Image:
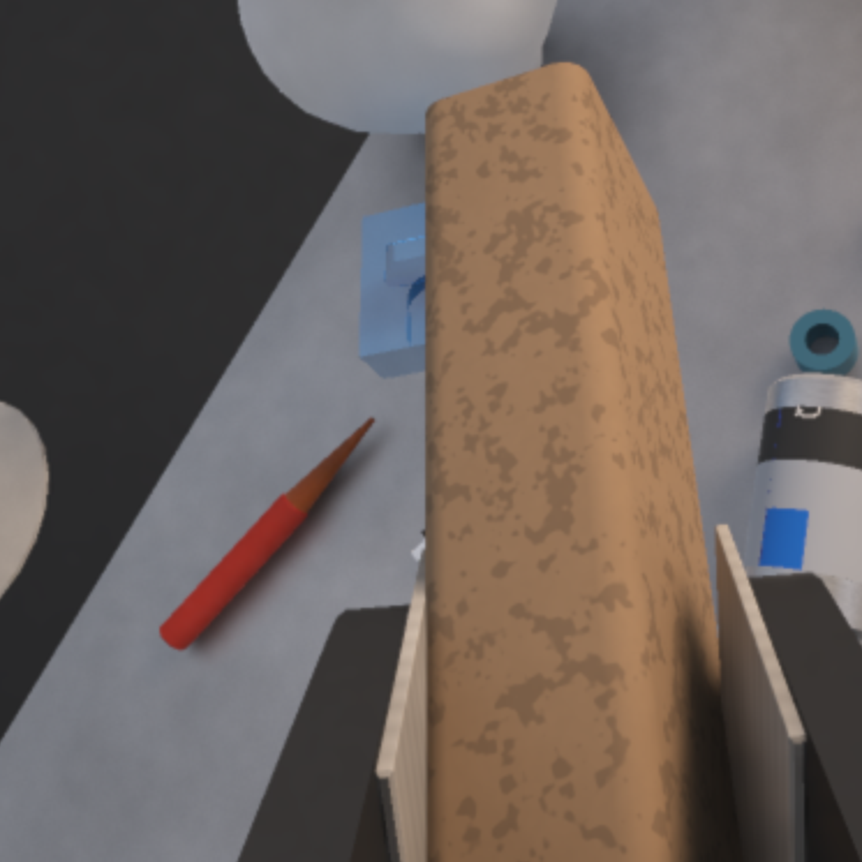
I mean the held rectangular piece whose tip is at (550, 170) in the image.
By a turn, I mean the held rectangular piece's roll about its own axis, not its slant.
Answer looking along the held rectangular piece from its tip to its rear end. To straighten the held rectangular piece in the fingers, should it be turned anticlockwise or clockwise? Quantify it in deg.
anticlockwise, 18°
